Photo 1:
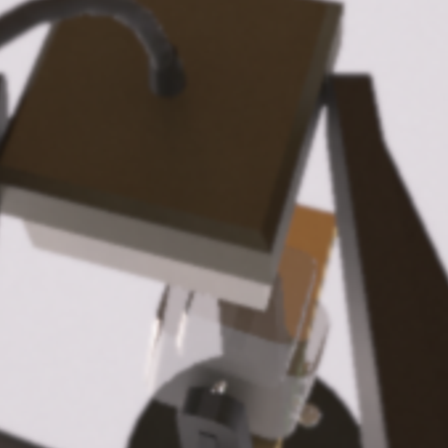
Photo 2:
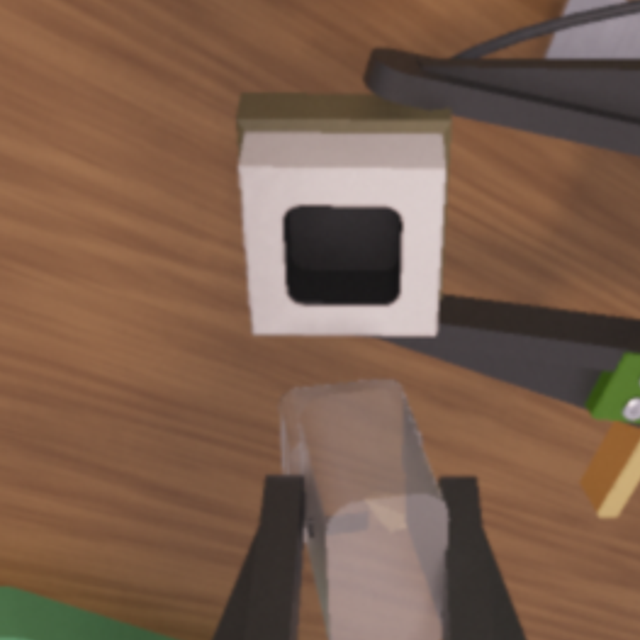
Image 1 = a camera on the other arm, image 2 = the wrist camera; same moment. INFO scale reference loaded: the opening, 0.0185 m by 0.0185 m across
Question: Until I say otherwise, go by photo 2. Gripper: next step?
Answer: Tilt the held component's rear end 11° left and 8° away from the camera, pivoting on its tip. Shift the held component 0.8 mm left and 9.0 mm towards the camera. Then push it straight in.
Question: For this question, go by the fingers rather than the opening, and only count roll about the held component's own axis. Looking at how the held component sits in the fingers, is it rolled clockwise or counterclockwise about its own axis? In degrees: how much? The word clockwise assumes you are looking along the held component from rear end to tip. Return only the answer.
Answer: 1° counterclockwise
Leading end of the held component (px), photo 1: [253, 283]
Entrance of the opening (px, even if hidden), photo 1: [183, 173]
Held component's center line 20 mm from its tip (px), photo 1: [235, 345]
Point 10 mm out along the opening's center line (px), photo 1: [188, 205]
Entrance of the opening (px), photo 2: [343, 257]
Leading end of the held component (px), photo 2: [341, 432]
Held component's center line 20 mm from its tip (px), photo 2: [367, 517]
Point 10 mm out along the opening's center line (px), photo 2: [341, 293]
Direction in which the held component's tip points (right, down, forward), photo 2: [-0.20, -0.59, 0.78]
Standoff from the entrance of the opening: 32.2 mm
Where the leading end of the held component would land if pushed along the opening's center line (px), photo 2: [346, 304]
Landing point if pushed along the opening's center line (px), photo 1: [247, 192]
